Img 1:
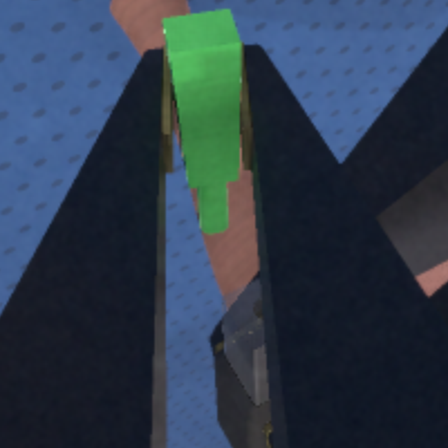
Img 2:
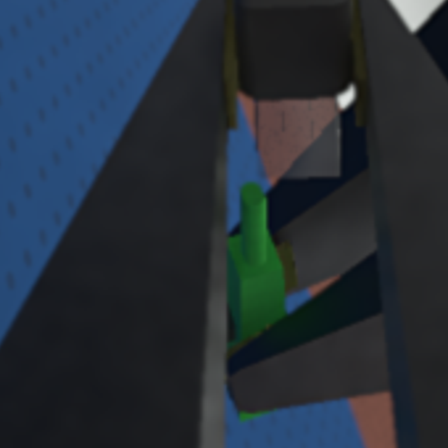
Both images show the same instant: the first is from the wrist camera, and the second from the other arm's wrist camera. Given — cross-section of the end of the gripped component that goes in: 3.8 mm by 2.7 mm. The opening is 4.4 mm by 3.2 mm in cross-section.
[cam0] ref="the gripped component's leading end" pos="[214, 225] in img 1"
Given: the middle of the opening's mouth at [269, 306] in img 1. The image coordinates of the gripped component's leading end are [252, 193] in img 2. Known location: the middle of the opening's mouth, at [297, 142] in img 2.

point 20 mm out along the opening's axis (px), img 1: [265, 188]
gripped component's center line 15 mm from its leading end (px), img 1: [207, 131]
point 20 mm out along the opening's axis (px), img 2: [303, 281]
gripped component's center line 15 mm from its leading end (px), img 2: [254, 291]
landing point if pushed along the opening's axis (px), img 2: [248, 113]
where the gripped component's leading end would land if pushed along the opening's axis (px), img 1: [218, 290]

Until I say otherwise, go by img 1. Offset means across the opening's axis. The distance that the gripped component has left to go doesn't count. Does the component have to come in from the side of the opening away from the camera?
Yes

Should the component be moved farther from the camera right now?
No

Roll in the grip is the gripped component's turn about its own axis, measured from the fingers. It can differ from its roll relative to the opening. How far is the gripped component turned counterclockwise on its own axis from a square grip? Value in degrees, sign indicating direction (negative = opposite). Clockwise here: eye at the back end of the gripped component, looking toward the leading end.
8

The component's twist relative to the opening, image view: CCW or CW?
CW

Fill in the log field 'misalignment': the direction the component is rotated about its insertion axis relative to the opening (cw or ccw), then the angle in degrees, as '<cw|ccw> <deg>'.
cw 18

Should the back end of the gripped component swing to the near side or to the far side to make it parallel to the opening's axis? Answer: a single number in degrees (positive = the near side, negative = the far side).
1

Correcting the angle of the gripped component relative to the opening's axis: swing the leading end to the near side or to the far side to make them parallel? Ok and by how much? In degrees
1° to the far side
